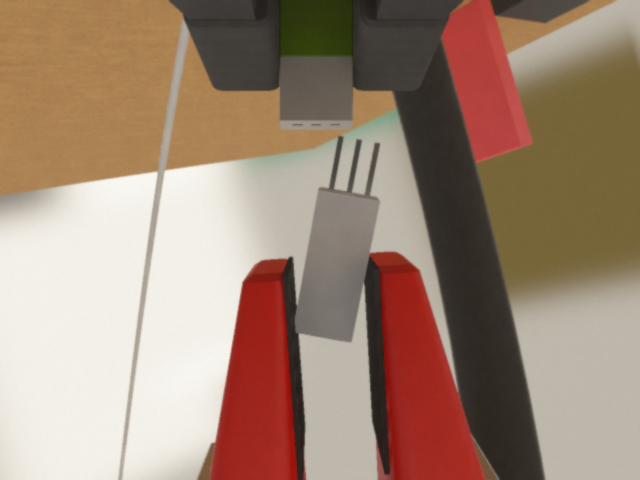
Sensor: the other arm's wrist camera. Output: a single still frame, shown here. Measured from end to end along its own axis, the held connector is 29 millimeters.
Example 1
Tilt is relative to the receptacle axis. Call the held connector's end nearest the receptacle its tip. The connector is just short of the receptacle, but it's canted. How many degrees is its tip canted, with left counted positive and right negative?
-11°
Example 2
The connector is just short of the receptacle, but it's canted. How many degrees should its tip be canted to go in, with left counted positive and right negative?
+11°
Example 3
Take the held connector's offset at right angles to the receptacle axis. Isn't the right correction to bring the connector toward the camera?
Yes
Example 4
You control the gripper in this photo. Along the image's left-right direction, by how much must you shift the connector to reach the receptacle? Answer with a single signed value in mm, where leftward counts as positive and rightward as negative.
+5.9 mm
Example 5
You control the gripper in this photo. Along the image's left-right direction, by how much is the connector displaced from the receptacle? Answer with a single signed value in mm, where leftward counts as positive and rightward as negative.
-5.9 mm
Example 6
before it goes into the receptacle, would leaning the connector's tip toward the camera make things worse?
yes
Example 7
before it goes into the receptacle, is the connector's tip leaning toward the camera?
yes
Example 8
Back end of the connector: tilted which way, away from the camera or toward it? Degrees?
Away from the camera, 11°
